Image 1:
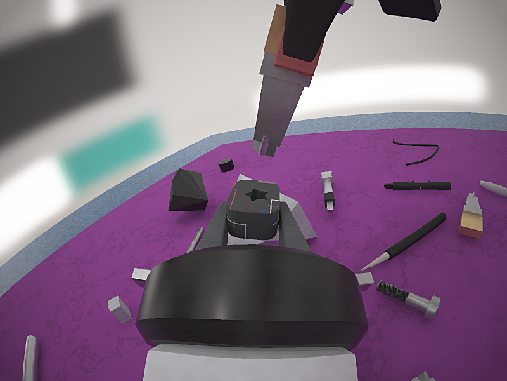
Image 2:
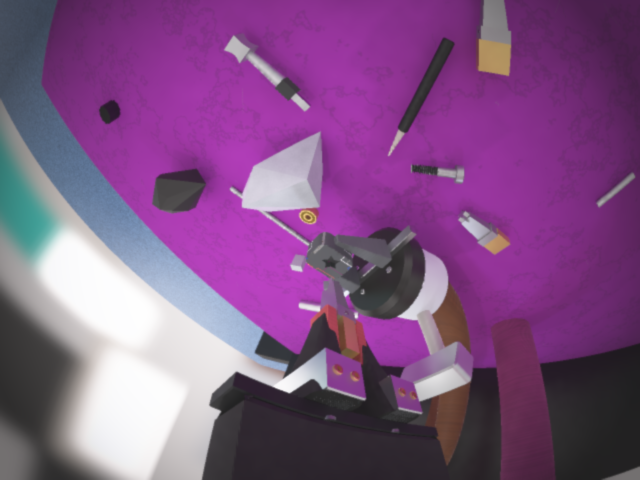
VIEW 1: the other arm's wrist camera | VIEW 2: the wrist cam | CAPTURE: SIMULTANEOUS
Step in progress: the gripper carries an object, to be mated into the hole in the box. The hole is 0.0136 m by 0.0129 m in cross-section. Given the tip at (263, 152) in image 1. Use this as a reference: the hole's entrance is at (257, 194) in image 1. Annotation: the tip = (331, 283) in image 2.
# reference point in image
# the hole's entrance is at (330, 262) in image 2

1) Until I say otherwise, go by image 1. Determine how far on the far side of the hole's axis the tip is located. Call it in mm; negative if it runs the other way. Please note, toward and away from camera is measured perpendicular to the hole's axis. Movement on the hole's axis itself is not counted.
-0.4
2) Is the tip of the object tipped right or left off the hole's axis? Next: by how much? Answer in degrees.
Left, 12°
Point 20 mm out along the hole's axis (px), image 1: (258, 157)
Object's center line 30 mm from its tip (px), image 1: (281, 88)
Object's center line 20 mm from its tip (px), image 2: (332, 302)
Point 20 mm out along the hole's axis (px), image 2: (329, 282)
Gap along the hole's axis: 22.4 mm
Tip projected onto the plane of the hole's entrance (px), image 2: (332, 261)
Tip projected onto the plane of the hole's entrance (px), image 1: (261, 195)
